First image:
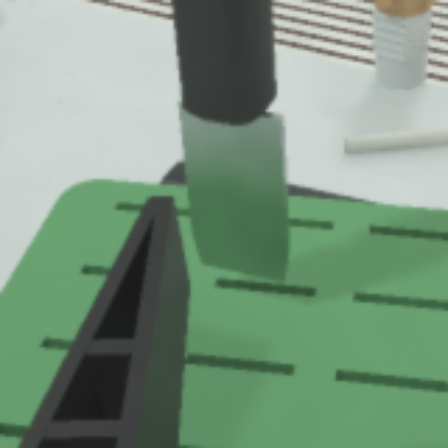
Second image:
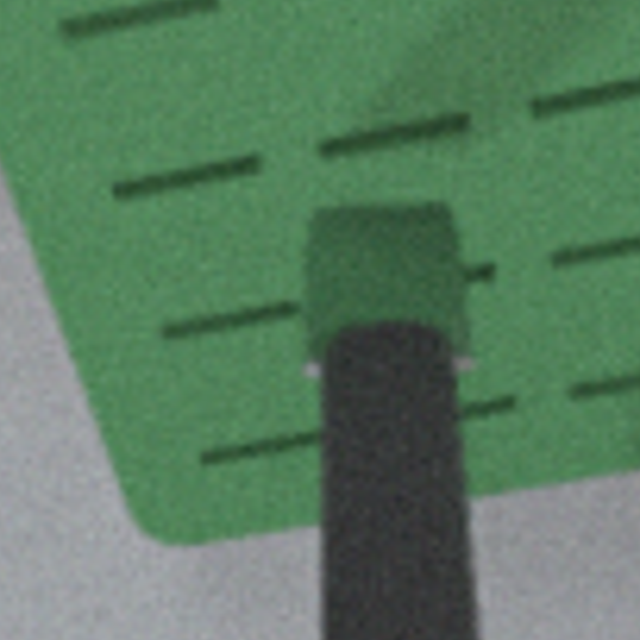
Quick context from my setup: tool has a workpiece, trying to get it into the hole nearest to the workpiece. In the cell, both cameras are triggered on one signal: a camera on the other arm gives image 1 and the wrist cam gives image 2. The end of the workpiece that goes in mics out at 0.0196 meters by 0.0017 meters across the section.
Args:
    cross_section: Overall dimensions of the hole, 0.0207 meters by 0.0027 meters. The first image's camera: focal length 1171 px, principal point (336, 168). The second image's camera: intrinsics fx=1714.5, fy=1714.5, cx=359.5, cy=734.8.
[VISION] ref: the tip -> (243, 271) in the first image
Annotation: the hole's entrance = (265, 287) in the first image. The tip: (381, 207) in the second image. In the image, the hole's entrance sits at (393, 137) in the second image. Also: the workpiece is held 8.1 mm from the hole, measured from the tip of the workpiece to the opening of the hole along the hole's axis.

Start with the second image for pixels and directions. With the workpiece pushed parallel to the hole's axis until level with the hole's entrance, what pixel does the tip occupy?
(380, 178)

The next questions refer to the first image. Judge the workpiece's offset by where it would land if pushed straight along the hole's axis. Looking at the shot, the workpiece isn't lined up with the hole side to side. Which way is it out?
Left

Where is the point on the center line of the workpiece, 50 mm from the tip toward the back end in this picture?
(225, 46)

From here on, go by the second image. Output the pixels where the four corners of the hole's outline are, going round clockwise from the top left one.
(315, 142), (469, 111), (472, 131), (320, 161)

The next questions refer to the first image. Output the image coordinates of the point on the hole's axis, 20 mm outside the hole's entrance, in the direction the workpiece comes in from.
(260, 207)

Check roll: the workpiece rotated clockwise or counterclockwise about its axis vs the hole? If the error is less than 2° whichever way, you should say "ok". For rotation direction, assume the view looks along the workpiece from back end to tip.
Clockwise

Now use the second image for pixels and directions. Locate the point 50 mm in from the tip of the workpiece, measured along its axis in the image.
(390, 428)

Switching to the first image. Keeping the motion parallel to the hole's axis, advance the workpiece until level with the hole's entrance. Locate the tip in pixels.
(245, 303)

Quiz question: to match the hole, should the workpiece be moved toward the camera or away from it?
Away from it

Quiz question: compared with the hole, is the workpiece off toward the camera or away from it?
Toward it

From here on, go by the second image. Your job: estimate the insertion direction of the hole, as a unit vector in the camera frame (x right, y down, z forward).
[-0.01, -0.70, 0.72]

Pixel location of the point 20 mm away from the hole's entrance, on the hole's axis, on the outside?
(397, 209)

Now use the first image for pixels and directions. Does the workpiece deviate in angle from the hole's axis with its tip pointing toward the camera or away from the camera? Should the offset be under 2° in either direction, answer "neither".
neither

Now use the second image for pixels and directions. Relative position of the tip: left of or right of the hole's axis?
Left

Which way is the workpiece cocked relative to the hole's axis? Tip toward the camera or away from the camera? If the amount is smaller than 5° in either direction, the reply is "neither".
neither
